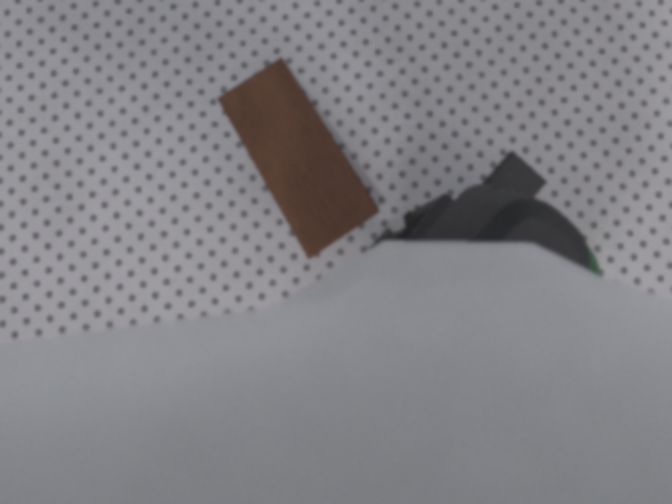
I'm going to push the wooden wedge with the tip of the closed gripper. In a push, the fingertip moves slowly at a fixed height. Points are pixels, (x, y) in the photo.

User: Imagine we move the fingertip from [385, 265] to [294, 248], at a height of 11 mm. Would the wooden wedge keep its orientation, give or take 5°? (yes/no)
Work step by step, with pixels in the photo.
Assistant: In the photo, it goes mostly left.
The center of mass is at [308, 172].
The push's line passes below the center of mass.
Pushing left, below the center of mass, turns it clockwise.
Answer: no
